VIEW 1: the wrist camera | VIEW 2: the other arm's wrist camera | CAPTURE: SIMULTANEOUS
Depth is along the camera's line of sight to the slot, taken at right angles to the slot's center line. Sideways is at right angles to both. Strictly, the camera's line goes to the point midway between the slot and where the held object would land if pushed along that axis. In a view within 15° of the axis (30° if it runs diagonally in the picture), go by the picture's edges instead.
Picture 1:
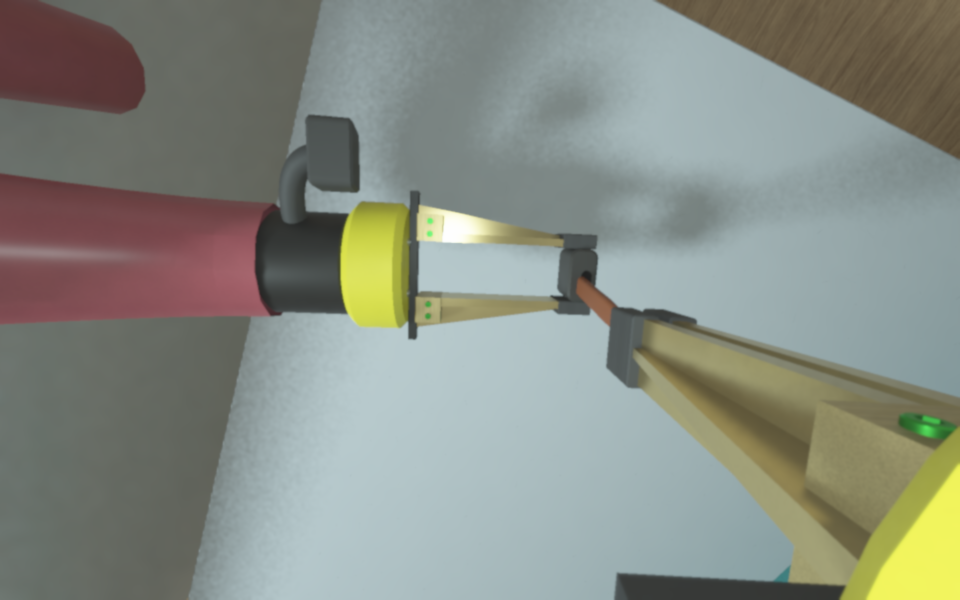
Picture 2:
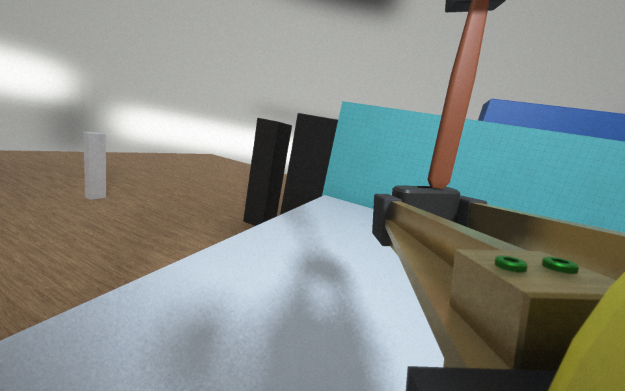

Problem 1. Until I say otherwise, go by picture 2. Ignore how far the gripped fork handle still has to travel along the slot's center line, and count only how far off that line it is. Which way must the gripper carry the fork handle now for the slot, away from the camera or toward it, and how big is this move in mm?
Away from the camera, 3.0 mm.

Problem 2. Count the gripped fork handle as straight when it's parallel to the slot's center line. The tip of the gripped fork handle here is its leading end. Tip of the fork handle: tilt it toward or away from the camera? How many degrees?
Away, 3°

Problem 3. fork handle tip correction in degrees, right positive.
5

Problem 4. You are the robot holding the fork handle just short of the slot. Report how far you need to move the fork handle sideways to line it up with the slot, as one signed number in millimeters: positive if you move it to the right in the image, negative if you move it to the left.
-3.8 mm

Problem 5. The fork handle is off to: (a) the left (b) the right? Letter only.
b
